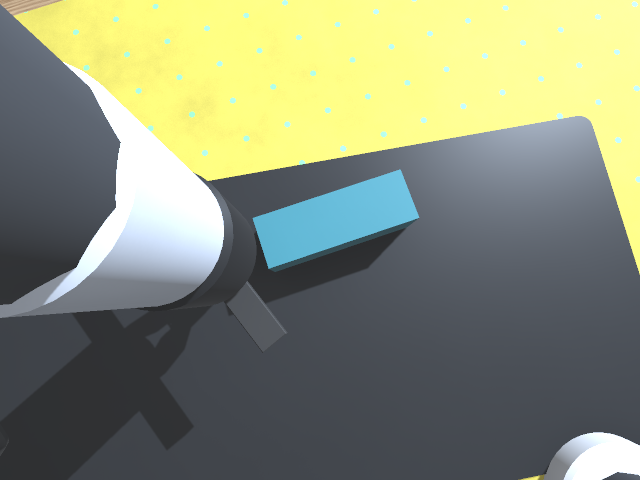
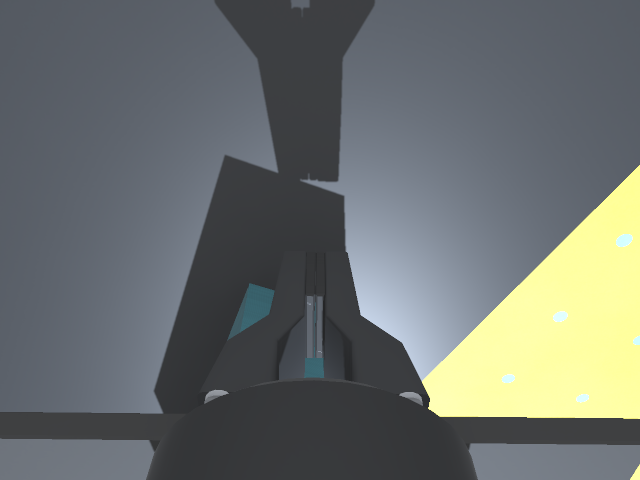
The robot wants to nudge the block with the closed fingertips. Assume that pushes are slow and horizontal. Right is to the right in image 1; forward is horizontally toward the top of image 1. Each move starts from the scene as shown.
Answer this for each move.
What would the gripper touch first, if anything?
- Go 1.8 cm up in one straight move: Nothing
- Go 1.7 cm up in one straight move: Nothing
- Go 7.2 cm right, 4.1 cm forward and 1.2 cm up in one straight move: The block
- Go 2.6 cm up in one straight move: Nothing
